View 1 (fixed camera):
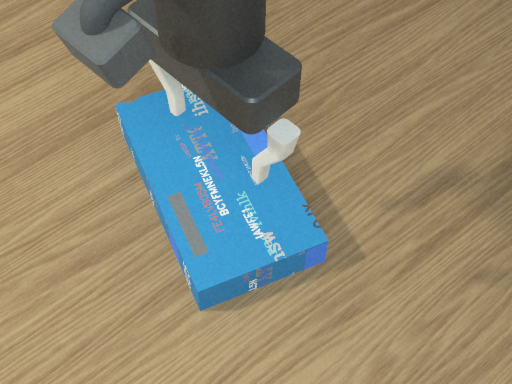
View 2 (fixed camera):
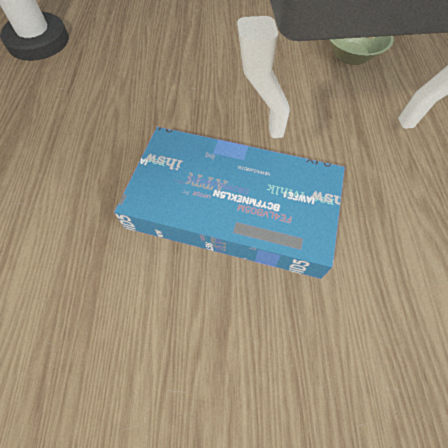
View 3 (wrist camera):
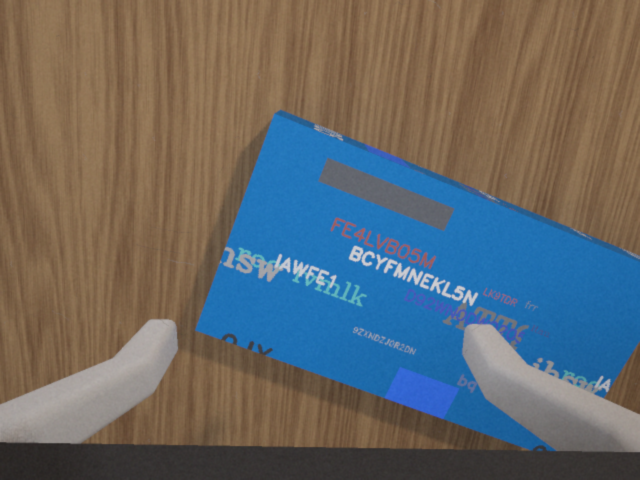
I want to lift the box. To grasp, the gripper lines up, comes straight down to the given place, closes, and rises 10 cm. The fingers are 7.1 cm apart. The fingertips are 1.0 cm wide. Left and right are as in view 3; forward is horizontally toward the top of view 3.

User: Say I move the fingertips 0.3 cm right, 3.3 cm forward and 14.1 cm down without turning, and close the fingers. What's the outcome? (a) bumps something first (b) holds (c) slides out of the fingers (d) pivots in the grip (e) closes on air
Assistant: c

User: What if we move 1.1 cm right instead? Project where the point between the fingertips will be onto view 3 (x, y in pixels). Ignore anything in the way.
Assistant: (364, 339)

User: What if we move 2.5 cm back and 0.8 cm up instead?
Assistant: (319, 443)
